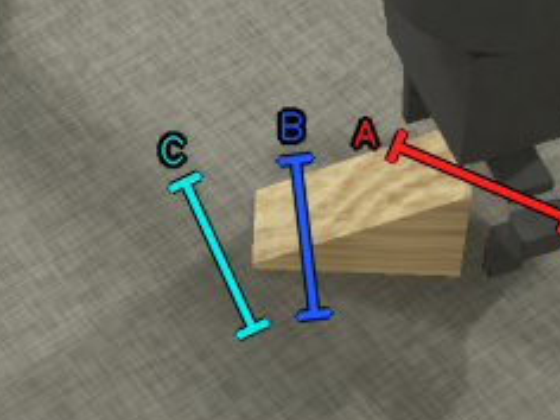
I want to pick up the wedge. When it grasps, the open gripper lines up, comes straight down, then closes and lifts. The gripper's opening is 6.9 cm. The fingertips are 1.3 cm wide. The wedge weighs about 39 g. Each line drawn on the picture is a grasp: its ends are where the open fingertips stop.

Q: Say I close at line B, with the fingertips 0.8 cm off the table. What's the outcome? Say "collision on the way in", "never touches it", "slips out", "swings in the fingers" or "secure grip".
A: secure grip
